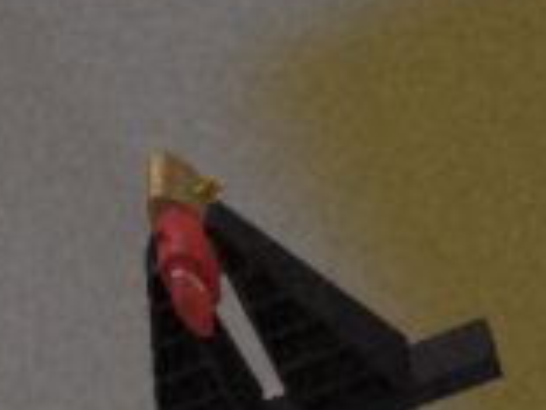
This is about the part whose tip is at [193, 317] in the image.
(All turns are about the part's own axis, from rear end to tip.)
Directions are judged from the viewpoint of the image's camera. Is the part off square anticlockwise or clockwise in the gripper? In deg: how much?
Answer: Anticlockwise, 12°

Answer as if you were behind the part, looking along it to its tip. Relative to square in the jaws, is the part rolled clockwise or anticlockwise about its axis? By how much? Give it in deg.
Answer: Clockwise, 12°

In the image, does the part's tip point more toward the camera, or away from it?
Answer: Toward

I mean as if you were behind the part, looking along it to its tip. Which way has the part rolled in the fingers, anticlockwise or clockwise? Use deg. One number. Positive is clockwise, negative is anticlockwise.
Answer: +12

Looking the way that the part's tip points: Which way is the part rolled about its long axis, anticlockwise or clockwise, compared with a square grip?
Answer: Clockwise
